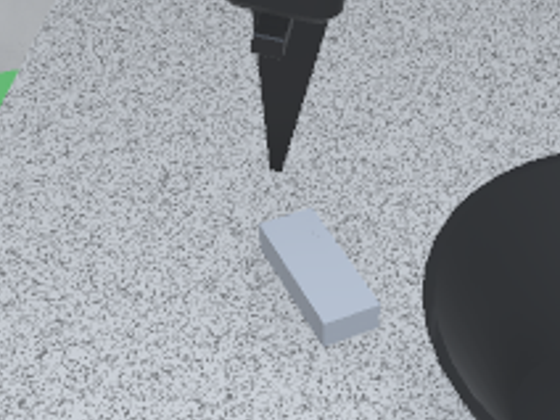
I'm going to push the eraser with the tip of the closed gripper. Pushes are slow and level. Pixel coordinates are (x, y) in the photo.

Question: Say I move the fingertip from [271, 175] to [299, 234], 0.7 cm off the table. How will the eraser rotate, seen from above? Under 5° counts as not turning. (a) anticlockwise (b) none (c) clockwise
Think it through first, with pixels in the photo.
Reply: In the photo, it goes mostly down.
The center of mass is at [317, 274].
The push's line passes through the center of mass.
Pushing down, through the center of mass, slides it with almost no turn.
Answer: b
